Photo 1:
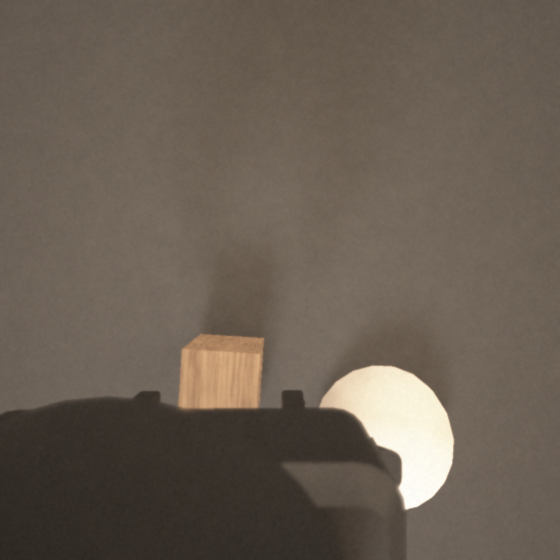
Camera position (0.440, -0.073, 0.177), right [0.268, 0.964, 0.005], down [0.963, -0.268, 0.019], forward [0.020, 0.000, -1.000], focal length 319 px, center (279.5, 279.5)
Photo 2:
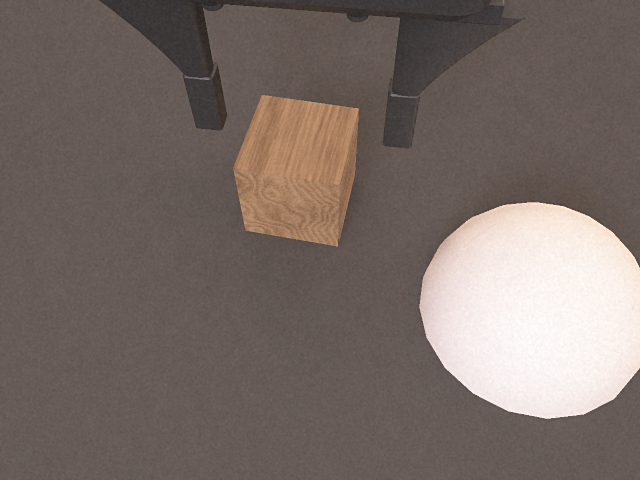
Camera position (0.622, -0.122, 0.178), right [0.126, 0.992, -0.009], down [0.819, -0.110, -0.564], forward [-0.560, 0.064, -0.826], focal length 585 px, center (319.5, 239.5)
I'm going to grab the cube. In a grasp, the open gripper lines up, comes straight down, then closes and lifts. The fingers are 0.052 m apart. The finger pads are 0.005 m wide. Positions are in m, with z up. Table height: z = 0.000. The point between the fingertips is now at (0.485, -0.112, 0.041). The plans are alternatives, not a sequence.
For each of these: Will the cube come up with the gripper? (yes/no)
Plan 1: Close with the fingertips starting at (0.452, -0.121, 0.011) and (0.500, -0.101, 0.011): no
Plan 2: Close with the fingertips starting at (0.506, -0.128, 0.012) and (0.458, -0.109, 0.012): yes
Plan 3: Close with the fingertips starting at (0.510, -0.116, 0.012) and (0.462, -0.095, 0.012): yes
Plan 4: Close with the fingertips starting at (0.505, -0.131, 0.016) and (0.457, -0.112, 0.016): yes
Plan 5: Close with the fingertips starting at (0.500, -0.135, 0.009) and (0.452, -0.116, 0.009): yes
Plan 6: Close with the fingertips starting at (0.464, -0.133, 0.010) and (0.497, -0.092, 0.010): yes
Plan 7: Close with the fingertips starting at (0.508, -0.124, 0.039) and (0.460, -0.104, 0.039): no
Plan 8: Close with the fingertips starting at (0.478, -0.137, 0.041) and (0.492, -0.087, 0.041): no
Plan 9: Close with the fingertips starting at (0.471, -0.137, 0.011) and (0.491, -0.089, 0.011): yes
